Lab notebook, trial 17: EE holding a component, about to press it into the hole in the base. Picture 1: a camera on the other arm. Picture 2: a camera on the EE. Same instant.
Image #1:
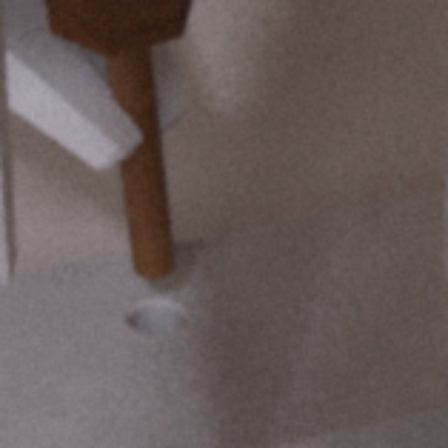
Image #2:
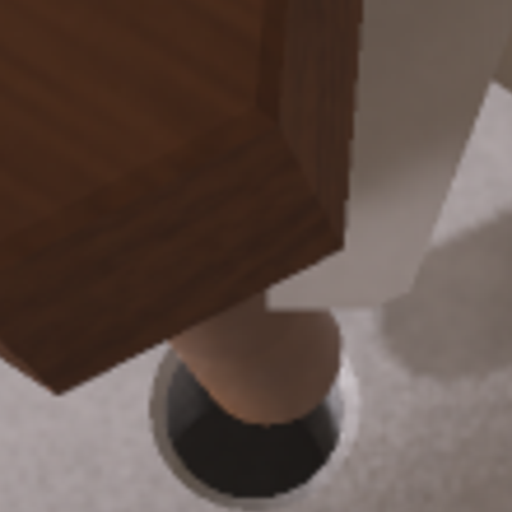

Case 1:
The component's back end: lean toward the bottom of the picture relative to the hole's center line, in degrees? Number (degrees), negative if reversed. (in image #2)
+1
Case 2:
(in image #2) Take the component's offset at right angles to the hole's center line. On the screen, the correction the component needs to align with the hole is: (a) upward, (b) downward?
(b) downward
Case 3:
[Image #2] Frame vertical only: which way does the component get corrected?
Toward the bottom
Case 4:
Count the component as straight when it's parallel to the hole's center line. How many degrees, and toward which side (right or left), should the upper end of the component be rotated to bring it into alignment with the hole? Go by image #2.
10° to the right
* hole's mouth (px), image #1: (156,316)
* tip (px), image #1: (154,268)
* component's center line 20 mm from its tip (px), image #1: (138,138)
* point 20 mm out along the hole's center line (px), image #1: (155,176)
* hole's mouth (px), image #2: (254,407)
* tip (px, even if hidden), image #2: (272,355)
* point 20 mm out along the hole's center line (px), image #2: (267,287)
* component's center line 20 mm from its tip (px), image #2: (185,230)
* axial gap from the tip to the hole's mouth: 6.6 mm
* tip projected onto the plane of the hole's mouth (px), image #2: (268,392)
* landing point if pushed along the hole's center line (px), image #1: (154,312)
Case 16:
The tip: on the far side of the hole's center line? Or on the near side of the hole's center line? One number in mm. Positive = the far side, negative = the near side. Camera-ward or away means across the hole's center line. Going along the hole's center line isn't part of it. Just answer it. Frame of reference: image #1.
+0.8
